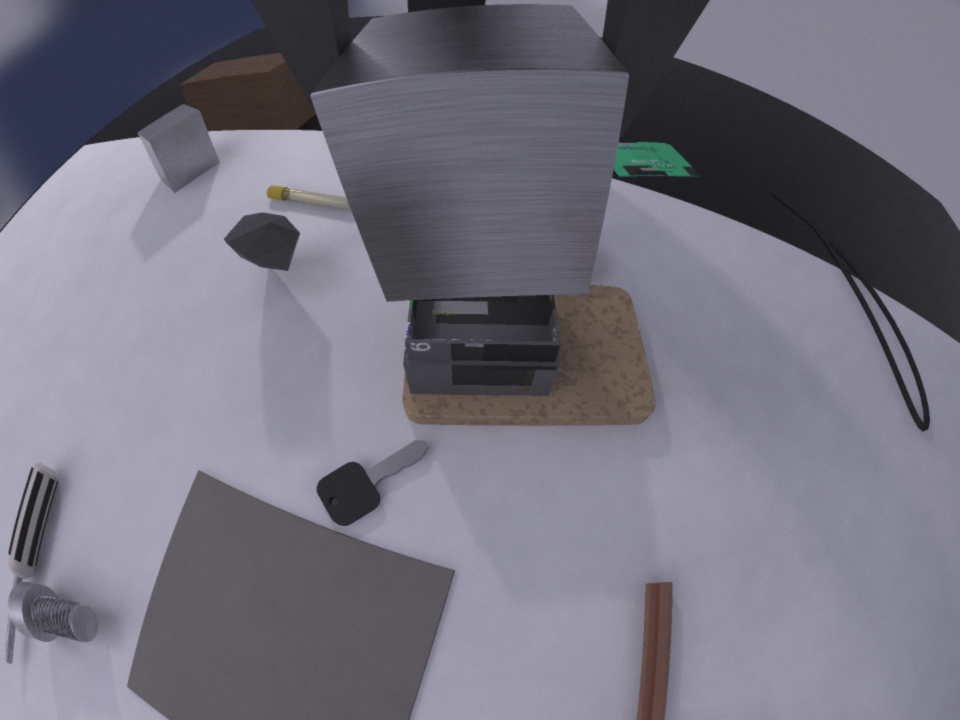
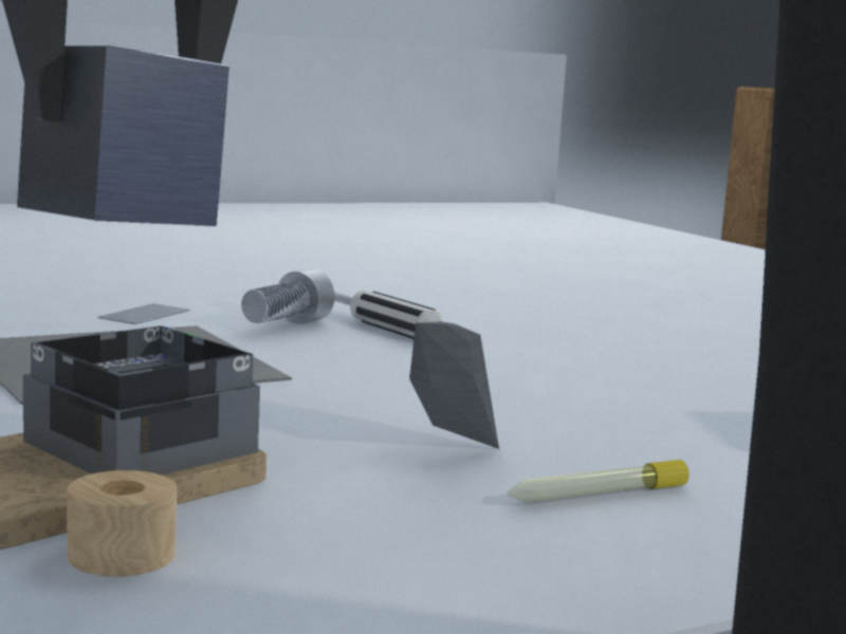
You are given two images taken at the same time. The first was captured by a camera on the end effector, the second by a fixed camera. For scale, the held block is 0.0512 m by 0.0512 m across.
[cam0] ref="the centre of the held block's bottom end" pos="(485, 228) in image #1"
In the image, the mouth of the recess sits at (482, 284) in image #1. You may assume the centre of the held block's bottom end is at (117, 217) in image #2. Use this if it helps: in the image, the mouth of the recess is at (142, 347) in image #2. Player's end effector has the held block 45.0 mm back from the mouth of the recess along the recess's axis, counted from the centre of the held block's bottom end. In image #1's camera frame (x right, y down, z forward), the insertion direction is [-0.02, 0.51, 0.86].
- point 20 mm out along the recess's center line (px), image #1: (484, 247)
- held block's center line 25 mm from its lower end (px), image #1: (479, 156)
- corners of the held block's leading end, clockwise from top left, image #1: (408, 183), (561, 175), (587, 295), (386, 302)
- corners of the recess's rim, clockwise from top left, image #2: (35, 342), (161, 325), (248, 353), (120, 373)
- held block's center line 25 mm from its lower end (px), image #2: (121, 148)
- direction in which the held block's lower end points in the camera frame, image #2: [-0.10, 0.99, 0.11]
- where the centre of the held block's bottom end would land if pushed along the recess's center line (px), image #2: (115, 337)
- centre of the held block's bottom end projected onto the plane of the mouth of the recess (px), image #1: (480, 321)
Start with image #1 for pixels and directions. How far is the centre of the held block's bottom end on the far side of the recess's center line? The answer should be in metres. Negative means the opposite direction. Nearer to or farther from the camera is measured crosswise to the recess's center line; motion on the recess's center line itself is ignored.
-0.018
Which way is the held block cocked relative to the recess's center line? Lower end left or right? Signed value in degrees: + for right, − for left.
5
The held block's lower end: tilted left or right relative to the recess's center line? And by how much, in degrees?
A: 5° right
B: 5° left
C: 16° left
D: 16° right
A
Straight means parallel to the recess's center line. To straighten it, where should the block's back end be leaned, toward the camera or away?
It should be leaned away from the camera.
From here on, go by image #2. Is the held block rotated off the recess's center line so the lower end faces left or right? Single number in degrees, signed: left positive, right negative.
3
